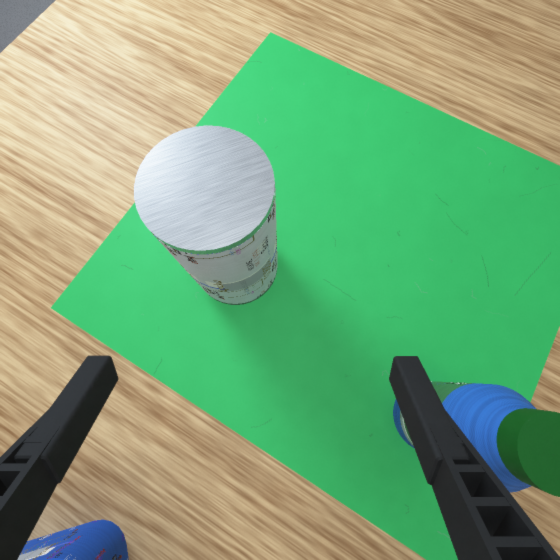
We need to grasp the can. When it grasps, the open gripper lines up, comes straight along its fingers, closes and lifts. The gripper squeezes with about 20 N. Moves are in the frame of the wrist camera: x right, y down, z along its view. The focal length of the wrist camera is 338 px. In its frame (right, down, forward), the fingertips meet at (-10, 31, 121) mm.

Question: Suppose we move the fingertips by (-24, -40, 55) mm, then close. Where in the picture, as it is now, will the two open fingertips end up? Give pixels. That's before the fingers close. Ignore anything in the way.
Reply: (120, 263) and (308, 263)

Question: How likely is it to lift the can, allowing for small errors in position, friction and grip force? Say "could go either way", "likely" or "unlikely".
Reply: unlikely
